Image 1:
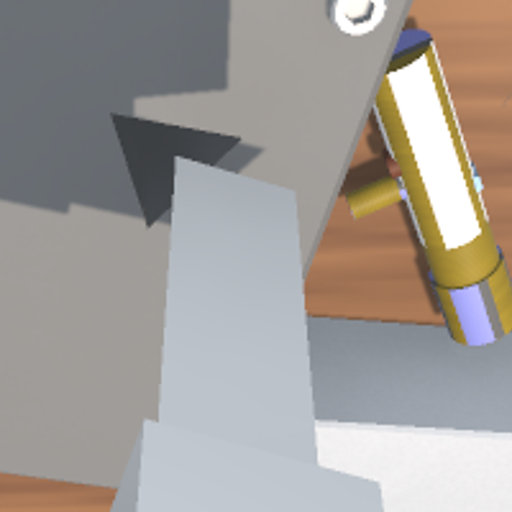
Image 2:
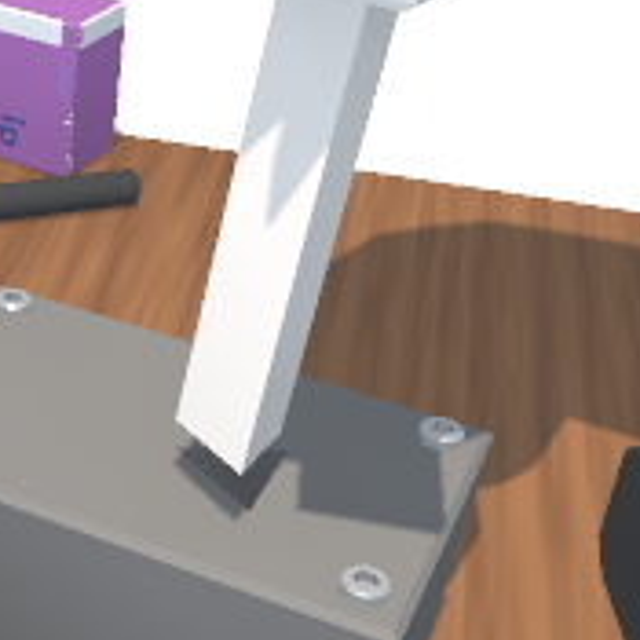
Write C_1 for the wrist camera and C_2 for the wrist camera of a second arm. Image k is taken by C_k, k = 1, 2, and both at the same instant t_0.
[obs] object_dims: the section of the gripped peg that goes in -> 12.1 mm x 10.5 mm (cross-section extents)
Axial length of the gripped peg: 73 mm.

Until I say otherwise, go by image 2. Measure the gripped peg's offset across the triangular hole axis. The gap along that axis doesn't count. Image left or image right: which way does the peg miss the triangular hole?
Image left

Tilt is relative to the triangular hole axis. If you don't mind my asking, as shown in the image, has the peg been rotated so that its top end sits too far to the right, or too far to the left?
Its top end sits 4.0° too far to the right.

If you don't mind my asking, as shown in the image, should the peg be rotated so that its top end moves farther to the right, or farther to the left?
Its top end should move 4.0° farther to the left.

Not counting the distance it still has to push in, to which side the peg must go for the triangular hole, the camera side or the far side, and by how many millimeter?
To the far side, 5.1 mm.

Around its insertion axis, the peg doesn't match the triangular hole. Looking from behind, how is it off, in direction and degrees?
Clockwise by 2.8°

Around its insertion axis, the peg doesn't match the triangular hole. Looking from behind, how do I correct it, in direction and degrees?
Counter-clockwise by 2.8°

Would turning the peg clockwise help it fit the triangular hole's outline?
No.

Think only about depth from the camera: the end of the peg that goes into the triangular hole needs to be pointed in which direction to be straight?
Away from the camera

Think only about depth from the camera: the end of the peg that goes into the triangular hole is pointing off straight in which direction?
Toward the camera
